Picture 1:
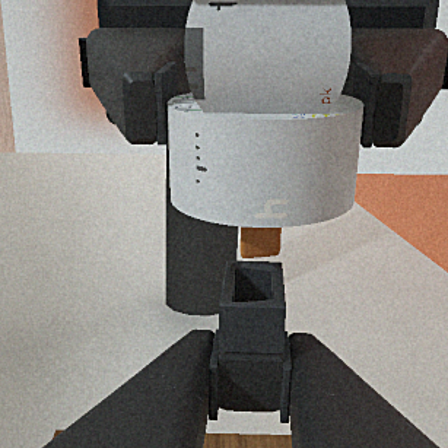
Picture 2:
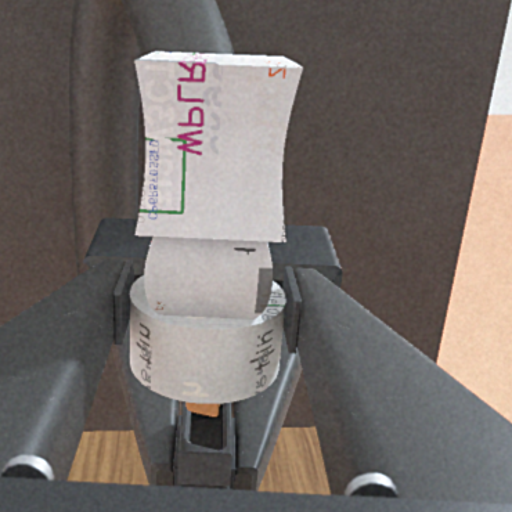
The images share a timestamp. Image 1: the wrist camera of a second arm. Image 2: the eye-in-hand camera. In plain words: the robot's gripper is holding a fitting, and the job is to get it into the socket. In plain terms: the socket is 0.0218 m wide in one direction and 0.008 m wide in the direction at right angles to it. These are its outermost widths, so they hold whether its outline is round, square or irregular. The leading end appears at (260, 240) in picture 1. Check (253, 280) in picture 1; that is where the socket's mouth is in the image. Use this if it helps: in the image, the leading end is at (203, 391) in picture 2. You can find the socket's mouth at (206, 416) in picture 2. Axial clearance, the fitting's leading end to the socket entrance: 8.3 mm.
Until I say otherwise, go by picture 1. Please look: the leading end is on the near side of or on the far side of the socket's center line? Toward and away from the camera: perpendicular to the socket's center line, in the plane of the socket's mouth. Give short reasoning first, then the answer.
Picture 1: leading end at (260, 240), socket at (253, 280)
Picture 2: leading end at (203, 391), socket at (206, 416)
Let g be the gap along the axis, d the offset away from picture 1's camera, and s the offset to the right in picture 1
s ≈ 1.1 mm
In picture 1 it looks 8.1 mm out along the axis: 0.94 g + 0.34 d = 8.1
In picture 2 it looks 6.0 mm out along the axis: 0.78 g - 0.62 d = 6.0
Solving: g = 8.3 mm, d = 0.8 mm
So: far side
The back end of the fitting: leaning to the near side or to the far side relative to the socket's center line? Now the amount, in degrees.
near side, 3°
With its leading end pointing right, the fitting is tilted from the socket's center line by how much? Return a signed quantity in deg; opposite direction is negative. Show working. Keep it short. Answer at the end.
Leading end at (260, 240)
30 mm back along its center line: (265, 77)
If it were straight, that would be at (266, 76)
The difference has a component of 1.2 px left
At about 5.66 px/mm, that's 1.2 / 5.66 = 0.2 mm
Its back end leans asin(0.2 / 30) = 0° that way
So: 0
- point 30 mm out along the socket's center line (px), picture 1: (258, 125)
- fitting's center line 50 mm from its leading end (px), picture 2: (212, 187)
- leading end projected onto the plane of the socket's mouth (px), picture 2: (201, 418)
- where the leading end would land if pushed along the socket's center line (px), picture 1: (259, 279)
